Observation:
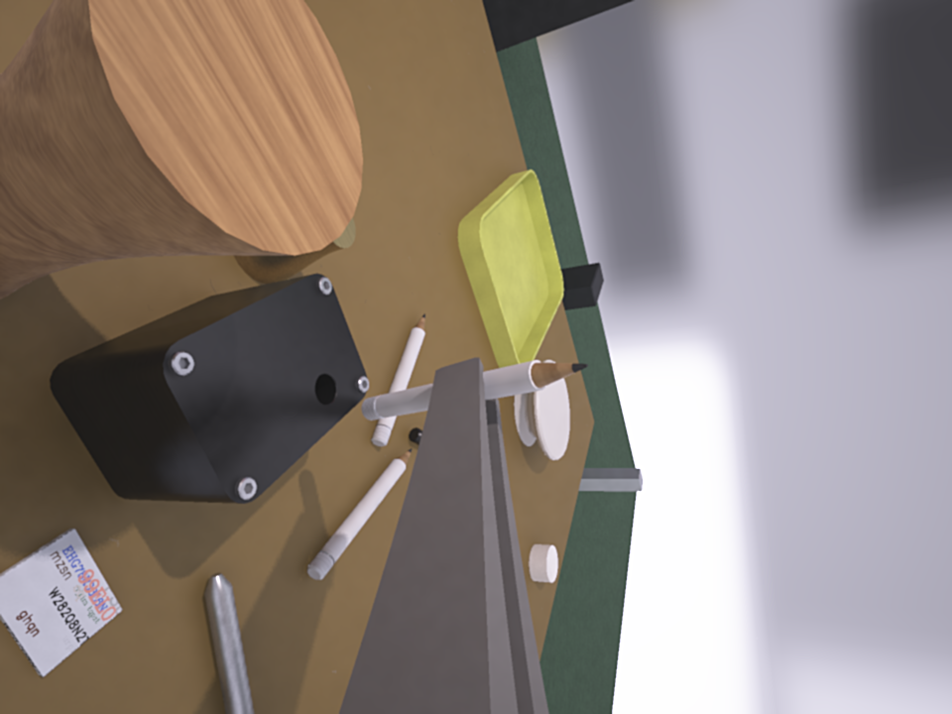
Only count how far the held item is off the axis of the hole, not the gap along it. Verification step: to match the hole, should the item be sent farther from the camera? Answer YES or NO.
NO
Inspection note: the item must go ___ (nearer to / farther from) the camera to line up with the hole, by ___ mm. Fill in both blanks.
Nearer to, 20.2 mm
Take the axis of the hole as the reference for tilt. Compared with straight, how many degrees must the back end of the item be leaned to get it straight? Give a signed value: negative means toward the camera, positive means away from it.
+17°
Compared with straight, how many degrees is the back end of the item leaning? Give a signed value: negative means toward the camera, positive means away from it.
-17°
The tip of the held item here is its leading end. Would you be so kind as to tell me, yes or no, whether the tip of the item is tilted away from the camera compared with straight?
Yes
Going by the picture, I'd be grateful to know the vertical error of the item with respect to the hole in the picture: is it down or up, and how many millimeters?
Down, 8.7 mm
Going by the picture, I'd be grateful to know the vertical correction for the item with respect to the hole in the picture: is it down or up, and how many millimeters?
Up, 8.7 mm
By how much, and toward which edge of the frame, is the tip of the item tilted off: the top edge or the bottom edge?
5° toward the bottom edge
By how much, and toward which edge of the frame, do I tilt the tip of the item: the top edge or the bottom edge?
5° toward the top edge
